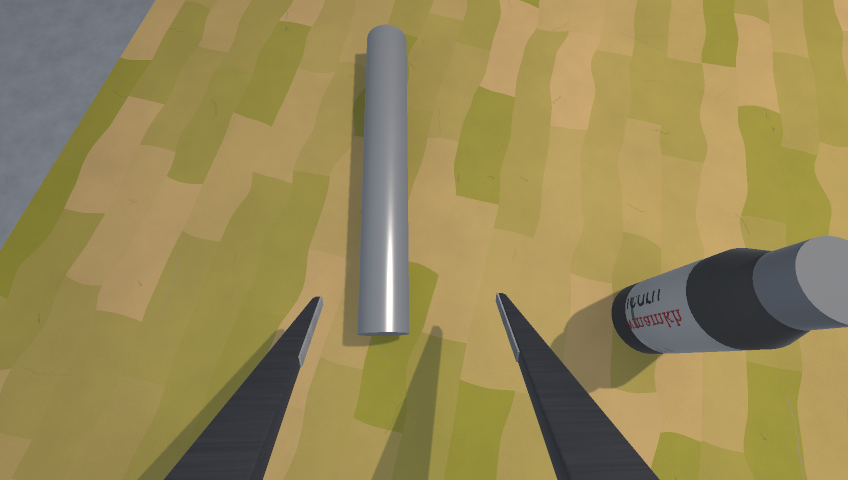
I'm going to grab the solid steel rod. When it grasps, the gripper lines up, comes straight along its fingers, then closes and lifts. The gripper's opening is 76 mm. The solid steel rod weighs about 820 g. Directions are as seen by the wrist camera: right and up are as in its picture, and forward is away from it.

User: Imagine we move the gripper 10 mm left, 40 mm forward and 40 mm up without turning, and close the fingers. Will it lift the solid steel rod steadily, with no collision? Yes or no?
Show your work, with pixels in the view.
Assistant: Open fingertips: [324, 213] and [464, 212]
Their height above the table: 22 mm
Way in: clear.
The fingers overlap it by 8 mm from their tips.
They meet a corner or a slope.
That's too steep for friction to hold.
Answer: No

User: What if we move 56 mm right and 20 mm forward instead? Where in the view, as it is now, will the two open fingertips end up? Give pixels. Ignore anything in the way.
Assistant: [448, 293] and [601, 290]

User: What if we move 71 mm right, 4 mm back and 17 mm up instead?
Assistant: [486, 262] and [662, 259]
